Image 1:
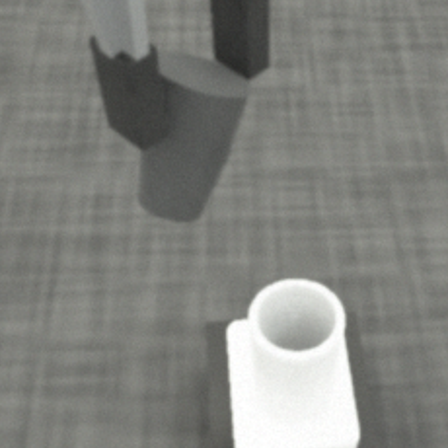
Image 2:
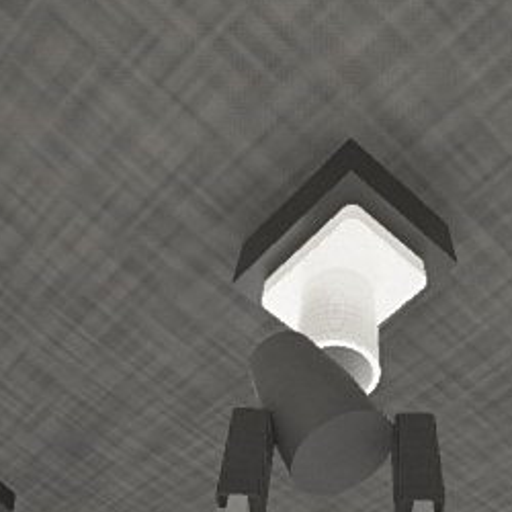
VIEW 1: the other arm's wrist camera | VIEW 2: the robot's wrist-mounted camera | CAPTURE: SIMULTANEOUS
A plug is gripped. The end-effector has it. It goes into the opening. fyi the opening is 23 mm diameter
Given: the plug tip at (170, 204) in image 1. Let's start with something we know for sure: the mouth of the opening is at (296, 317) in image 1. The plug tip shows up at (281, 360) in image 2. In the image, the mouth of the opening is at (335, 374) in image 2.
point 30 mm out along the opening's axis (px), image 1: (300, 250)
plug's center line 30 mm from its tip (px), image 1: (197, 92)
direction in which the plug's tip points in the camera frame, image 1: [-0.32, 0.78, 0.54]
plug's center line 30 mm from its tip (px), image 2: (334, 440)
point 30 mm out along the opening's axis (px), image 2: (333, 445)
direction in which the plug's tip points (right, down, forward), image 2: [-0.42, -0.38, 0.83]
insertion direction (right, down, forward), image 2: [0.03, -0.44, 0.90]
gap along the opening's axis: 32.5 mm
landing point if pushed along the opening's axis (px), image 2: (291, 285)
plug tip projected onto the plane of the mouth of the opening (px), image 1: (182, 280)
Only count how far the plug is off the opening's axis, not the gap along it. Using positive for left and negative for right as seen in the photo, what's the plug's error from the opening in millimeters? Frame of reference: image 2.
+14.8 mm
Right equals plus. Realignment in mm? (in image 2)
14.8 mm
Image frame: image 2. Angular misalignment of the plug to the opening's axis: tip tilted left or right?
left
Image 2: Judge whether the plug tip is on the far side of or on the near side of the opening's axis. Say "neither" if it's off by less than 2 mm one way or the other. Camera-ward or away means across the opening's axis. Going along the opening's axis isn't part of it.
near side
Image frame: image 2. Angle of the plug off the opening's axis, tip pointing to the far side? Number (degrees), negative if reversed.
4
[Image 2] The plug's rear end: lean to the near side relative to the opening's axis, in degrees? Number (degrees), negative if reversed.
4
